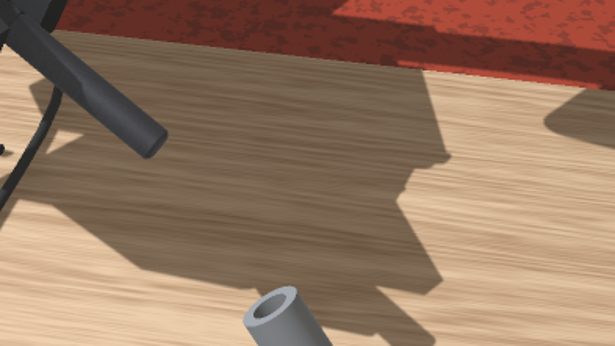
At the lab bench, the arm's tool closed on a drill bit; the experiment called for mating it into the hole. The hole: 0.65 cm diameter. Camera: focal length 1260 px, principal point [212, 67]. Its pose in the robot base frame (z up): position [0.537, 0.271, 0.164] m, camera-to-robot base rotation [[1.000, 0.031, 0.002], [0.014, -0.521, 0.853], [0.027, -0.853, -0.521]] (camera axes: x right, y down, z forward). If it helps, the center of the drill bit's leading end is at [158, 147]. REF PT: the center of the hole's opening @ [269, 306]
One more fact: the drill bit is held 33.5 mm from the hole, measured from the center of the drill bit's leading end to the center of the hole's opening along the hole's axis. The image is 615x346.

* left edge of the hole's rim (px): [253, 317]
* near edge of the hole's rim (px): [273, 312]
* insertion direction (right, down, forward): [0.53, 0.82, 0.20]
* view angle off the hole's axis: 68°
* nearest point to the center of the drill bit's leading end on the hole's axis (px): [162, 144]
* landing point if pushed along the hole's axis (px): [266, 309]

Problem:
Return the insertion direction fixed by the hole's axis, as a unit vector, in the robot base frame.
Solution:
[0.56, -0.25, -0.79]

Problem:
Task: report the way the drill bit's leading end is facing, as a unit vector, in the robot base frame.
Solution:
[0.79, -0.42, -0.45]

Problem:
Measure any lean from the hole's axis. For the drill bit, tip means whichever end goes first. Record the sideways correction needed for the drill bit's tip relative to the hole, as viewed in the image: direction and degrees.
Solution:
Left, 17°

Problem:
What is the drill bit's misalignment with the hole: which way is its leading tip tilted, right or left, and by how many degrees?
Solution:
Right, 17 degrees

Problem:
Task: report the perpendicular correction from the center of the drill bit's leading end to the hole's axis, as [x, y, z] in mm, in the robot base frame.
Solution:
[0.6, 0.6, 0.2]

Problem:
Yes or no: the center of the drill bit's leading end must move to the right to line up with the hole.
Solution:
yes

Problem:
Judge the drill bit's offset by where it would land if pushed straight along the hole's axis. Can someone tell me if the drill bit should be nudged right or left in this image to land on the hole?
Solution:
It should be nudged right.

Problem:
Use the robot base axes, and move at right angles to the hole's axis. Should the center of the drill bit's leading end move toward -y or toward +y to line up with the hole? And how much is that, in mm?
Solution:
0.6 mm +y

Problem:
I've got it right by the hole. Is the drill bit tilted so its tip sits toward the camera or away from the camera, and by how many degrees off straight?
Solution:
Tip toward the camera, 20°

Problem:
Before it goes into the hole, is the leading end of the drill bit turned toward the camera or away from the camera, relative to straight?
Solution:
toward
